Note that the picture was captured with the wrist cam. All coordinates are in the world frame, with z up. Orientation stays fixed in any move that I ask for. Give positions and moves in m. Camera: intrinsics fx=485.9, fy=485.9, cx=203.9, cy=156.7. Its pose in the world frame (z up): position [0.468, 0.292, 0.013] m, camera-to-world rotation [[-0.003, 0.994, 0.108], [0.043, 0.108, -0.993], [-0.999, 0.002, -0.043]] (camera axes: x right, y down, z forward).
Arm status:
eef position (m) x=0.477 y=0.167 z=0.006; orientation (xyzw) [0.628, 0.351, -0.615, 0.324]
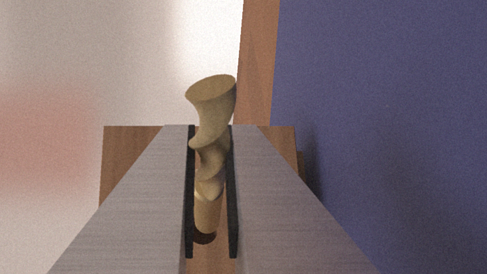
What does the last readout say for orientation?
[0.628, 0.351, -0.615, 0.324]

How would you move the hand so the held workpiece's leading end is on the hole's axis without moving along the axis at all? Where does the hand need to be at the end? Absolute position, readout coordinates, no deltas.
x=0.478 y=0.168 z=0.008
